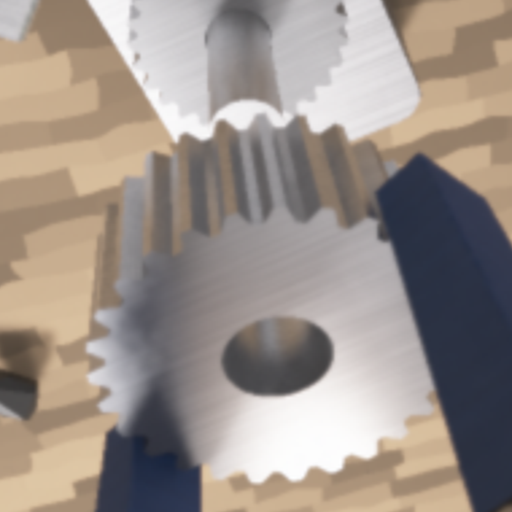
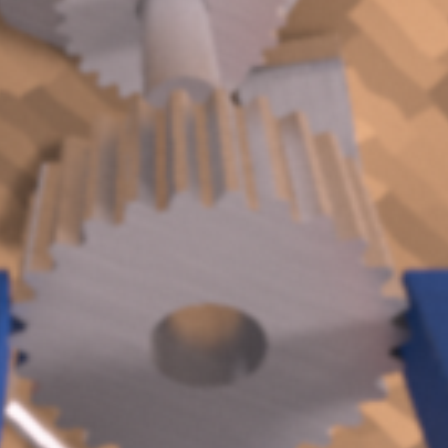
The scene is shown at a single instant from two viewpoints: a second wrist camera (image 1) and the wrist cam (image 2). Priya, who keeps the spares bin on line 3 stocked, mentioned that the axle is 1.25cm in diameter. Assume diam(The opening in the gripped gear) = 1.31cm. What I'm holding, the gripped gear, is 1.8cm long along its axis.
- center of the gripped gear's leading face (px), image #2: [199, 231]
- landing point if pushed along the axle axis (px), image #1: [248, 134]
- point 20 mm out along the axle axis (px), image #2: [194, 197]
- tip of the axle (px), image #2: [184, 109]
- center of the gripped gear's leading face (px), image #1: [260, 250]
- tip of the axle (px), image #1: [247, 133]
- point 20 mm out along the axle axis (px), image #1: [255, 214]

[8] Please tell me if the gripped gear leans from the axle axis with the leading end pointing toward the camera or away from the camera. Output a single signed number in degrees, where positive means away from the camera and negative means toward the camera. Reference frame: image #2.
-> 1

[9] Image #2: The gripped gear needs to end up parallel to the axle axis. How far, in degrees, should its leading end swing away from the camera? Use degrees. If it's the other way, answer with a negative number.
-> -1
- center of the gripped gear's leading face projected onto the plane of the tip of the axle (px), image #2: [184, 108]
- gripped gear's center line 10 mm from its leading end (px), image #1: [269, 305]
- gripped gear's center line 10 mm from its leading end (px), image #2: [203, 290]
